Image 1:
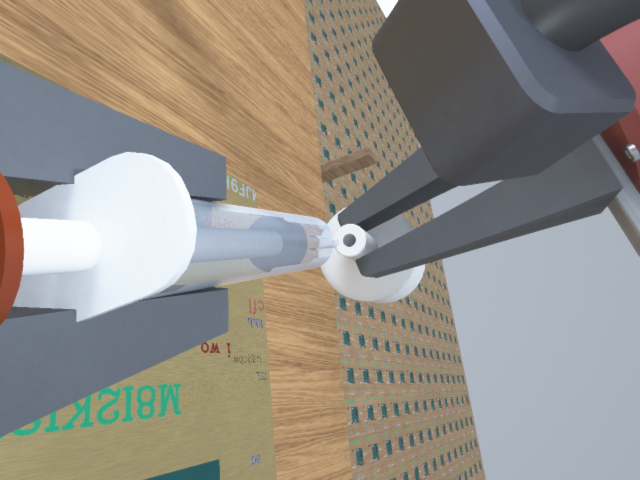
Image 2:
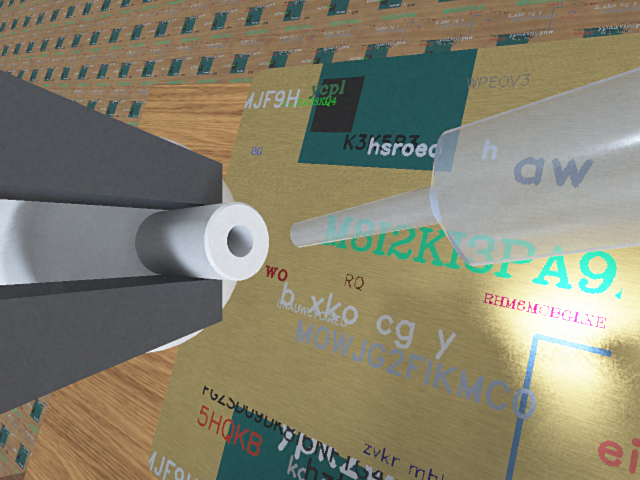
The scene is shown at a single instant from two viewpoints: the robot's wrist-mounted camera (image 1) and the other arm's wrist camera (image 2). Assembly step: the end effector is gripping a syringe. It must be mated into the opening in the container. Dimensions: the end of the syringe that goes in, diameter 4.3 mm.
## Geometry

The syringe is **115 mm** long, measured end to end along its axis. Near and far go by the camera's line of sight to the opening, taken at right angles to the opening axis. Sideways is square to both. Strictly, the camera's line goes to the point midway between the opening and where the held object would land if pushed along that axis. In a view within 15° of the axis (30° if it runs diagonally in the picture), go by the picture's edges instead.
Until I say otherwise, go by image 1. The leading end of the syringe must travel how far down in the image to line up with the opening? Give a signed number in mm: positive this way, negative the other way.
-3.3
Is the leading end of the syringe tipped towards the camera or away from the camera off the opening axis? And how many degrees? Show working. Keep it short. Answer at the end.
Leading end at (334,242)
50 mm back along its center line: (268,243)
If it were straight, that would be at (269,208)
The difference has a component of 14.9 px towards the camera
At about 3.99 px/mm, that's 14.9 / 3.99 = 3.7 mm
Its tail end leans asin(3.7 / 50) = 4° that way, so its leading end points away from the camera
Answer: 4° away
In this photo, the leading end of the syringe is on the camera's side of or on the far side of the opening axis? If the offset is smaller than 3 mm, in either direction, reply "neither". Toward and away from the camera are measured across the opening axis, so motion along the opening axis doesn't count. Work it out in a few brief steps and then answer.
Image 1: leading end at (334,242), opening at (349,240)
Image 2: leading end at (298,235), opening at (240,241)
Let g be the gap along the axis, d the offset away from image 1's camera, and s the offset downward in image 1
s ≈ 3.3 mm
In image 1 it looks 3.9 mm out along the axis: 0.3 g + 0.95 d - 0.03 s = 3.9
In image 2 it looks 8.0 mm out along the axis: 0.6 g + 0.45 d + 0.66 s = 8.0
Solving: g = 8.6 mm, d = 1.5 mm
Answer: neither
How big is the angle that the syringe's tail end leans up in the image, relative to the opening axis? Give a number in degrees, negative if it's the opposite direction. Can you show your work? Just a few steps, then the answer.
Leading end at (334,242)
50 mm back along its center line: (268,243)
If it were straight, that would be at (269,208)
The difference has a component of 30.7 px down in the image
At about 4.46 px/mm, that's 30.7 / 4.46 = 6.9 mm
Its tail end leans asin(6.9 / 50) = 8° that way, so its leading end points up in the image
Answer: -8
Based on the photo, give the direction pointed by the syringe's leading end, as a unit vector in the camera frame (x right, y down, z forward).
[0.32, 0.00, 0.95]
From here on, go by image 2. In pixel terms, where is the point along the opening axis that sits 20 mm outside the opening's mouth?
(344,238)
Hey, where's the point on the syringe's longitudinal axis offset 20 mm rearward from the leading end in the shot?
(429,205)
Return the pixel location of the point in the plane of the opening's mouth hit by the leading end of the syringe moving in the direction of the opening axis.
(258,236)
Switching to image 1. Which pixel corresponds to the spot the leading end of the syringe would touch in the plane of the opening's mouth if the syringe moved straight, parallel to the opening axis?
(341,246)
